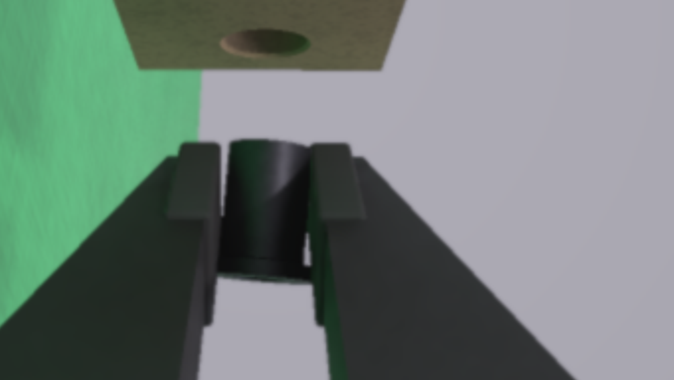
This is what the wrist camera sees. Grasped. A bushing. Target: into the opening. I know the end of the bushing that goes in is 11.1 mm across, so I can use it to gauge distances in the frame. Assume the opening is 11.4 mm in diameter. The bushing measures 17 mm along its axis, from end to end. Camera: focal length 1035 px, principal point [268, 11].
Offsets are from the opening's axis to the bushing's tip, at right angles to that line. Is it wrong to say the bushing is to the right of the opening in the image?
No

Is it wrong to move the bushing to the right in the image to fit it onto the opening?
Yes

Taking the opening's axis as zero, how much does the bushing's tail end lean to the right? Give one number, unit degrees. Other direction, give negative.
-4

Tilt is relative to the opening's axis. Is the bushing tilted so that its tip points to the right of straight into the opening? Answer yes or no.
yes

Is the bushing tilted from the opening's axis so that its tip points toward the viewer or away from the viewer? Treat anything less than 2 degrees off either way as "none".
toward

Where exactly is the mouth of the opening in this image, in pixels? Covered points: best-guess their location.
[265, 44]

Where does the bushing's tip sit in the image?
[270, 146]

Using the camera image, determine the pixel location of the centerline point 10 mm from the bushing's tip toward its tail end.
[264, 223]

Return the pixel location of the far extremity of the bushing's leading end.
[270, 154]

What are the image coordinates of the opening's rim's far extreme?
[265, 57]

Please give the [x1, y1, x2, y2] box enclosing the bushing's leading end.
[228, 138, 312, 154]

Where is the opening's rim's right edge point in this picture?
[307, 44]

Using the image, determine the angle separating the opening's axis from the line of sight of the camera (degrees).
71

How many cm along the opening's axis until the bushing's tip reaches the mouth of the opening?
1.44 cm

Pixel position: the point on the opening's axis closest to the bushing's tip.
[265, 147]

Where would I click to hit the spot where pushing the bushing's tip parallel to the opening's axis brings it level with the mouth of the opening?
[271, 44]

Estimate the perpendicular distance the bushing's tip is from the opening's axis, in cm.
0.07
